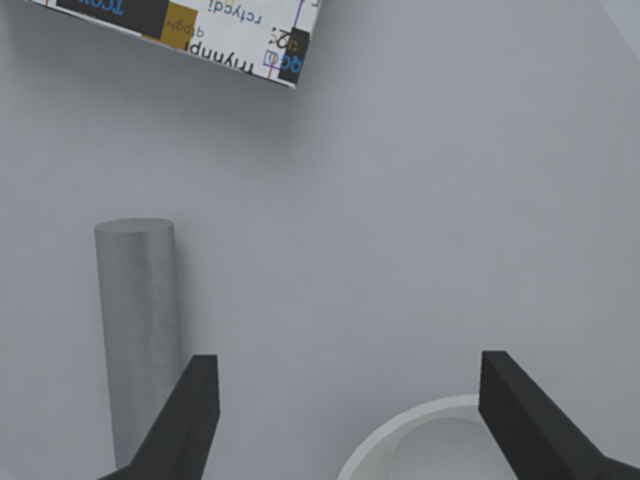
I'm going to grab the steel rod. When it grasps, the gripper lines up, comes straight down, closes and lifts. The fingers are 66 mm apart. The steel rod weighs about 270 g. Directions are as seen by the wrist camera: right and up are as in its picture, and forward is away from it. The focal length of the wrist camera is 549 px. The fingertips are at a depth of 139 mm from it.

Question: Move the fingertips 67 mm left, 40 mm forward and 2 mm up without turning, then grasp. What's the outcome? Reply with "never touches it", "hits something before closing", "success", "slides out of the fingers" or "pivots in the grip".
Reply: success

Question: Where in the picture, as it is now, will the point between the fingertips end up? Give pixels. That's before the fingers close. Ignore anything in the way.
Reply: (137, 345)

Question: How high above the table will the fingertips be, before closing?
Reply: 13 mm

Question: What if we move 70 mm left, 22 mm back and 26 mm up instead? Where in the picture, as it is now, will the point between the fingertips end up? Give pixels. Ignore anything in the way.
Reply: (28, 286)

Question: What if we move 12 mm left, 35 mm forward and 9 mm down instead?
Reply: (304, 383)

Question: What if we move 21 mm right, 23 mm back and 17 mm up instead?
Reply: (457, 331)
